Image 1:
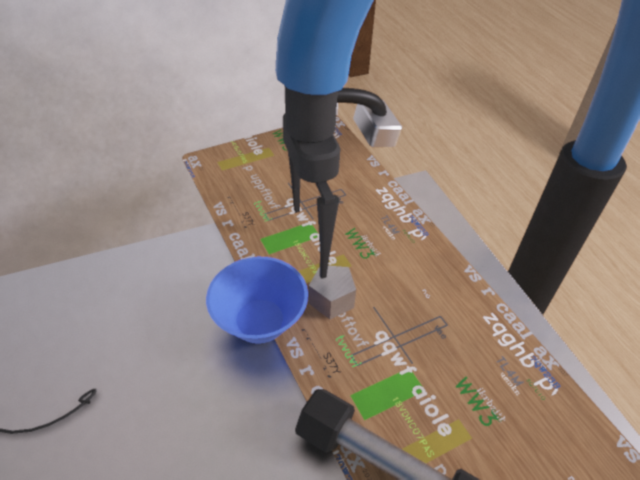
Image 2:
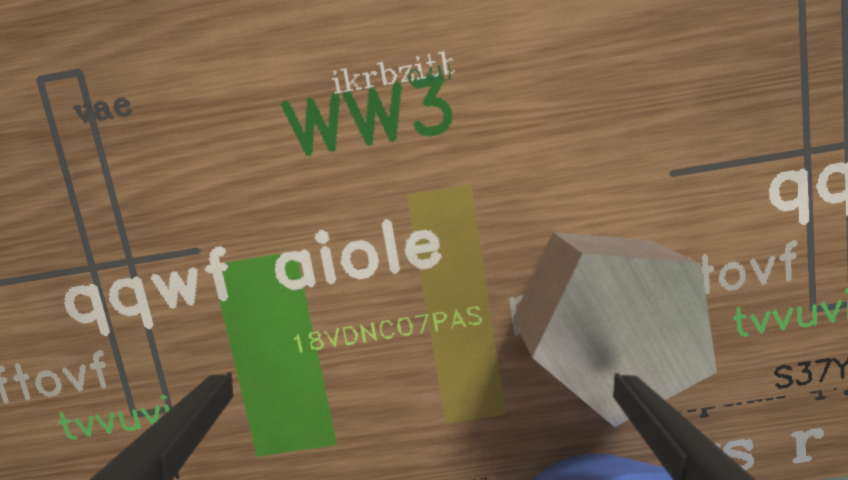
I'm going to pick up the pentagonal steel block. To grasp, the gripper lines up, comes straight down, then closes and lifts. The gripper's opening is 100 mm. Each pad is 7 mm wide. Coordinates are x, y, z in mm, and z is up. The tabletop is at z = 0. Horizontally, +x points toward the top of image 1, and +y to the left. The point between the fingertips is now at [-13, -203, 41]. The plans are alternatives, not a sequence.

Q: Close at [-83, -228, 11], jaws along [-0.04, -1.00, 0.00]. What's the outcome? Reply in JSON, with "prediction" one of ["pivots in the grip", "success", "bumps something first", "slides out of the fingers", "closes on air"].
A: {"prediction": "bumps something first"}

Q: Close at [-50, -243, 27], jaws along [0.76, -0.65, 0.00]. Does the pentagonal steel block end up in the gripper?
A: Yes

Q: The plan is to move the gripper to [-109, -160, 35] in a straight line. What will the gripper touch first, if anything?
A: The bowl

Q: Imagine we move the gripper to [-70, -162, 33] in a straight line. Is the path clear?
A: No

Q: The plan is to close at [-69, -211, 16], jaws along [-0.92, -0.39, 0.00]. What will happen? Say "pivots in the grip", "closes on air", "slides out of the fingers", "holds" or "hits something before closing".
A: slides out of the fingers

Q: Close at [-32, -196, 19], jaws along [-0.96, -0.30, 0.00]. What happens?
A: A finger catches its edge, and pushes it aside.

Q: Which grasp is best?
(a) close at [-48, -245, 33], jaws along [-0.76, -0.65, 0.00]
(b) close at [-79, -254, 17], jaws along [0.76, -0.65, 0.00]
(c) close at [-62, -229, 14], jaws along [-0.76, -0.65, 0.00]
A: (c)
